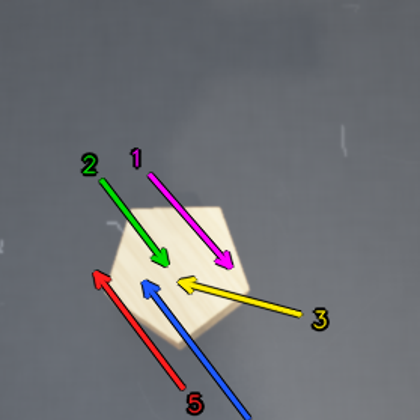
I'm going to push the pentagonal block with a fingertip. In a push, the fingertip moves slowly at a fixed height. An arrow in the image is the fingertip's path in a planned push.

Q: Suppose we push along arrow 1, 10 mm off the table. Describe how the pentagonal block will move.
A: It slides, and turns clockwise by about 35° (seen from above).
